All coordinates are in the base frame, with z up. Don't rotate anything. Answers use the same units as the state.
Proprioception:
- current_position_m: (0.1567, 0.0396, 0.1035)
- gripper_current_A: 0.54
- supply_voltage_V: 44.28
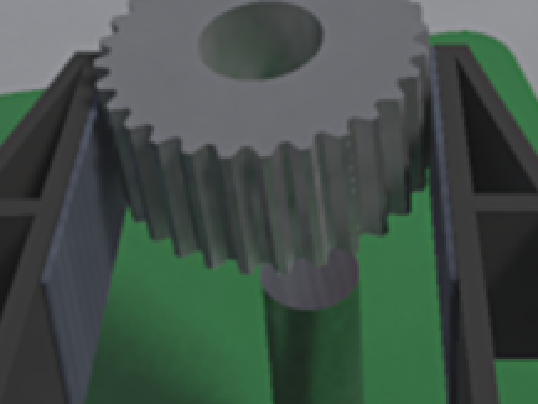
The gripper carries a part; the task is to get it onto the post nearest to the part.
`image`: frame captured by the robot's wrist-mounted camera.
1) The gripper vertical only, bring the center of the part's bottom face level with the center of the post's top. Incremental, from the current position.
(0.0000, 0.0000, -0.0182)
